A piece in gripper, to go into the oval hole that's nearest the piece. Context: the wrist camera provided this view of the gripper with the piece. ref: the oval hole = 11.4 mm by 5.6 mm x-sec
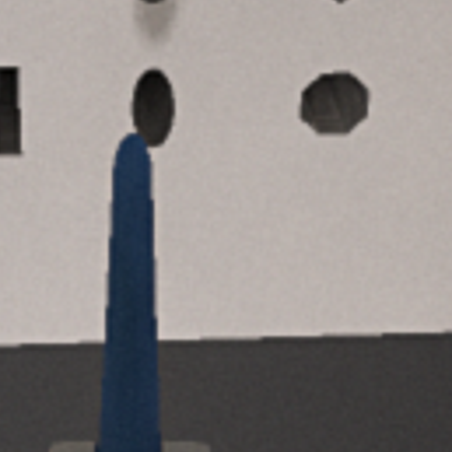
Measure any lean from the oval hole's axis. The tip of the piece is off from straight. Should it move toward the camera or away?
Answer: toward
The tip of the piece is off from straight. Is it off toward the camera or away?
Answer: away
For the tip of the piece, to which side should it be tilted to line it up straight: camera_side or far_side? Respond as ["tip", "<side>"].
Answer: ["tip", "camera_side"]
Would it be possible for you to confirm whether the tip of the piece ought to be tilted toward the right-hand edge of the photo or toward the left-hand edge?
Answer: It ought to be tilted toward the left-hand edge.
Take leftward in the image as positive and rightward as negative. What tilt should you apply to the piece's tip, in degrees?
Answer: 2°
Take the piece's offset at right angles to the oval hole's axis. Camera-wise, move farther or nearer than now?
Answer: Nearer
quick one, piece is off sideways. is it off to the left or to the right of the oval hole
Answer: to the left
